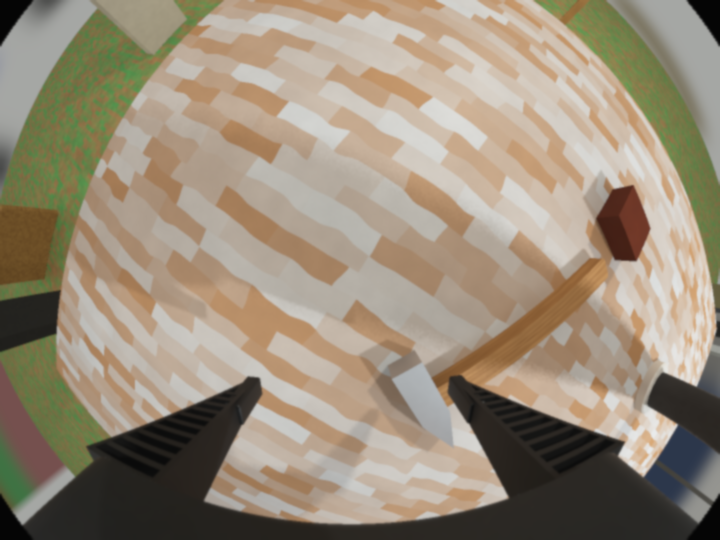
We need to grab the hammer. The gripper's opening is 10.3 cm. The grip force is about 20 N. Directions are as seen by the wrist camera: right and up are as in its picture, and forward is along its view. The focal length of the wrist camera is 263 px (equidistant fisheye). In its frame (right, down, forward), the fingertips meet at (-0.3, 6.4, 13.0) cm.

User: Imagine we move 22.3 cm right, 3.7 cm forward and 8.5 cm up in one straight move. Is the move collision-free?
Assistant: No.

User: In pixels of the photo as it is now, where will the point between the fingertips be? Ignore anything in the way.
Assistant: (602, 246)

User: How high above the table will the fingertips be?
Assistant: 2.5 cm
